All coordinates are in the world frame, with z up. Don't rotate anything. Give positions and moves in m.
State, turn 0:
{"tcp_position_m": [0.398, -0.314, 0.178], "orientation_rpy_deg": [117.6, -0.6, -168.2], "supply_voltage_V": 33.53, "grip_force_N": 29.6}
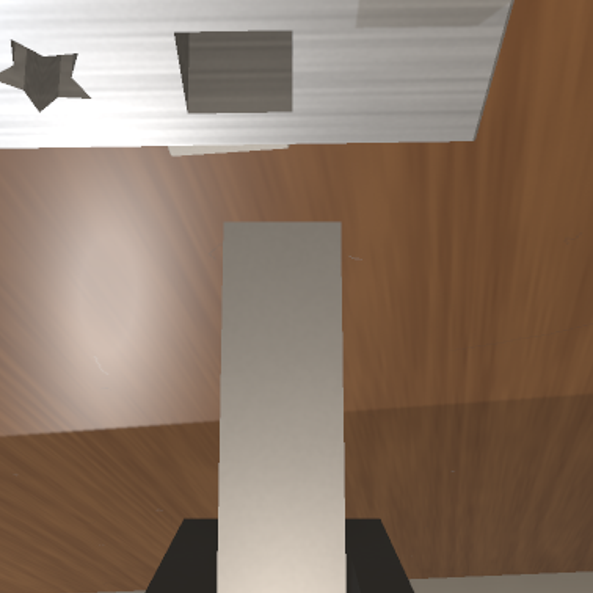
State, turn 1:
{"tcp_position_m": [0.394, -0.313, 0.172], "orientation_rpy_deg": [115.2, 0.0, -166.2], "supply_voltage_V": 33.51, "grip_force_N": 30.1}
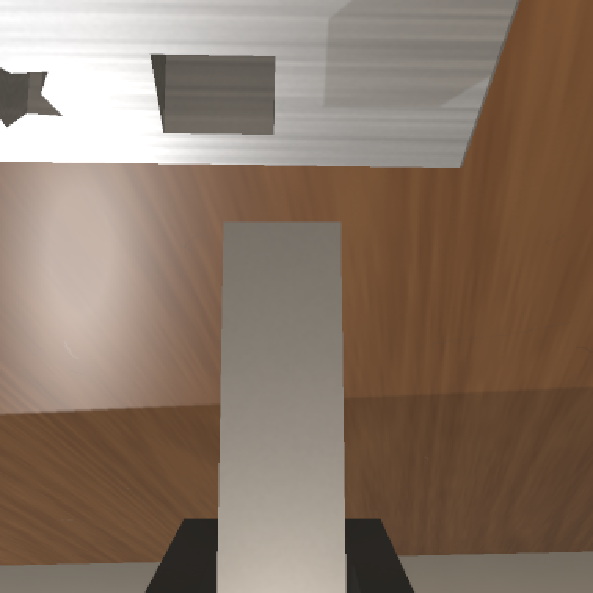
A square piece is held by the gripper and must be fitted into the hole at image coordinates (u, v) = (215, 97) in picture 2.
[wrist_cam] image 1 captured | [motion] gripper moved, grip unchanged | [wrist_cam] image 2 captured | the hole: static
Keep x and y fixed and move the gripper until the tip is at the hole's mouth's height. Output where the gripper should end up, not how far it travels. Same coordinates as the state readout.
[0.394, -0.313, 0.157]
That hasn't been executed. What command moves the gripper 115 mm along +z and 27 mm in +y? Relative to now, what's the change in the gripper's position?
[0.000, 0.027, 0.115]
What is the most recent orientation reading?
[115.2, 0.0, -166.2]
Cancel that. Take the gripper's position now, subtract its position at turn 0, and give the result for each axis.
[-0.004, 0.001, -0.006]
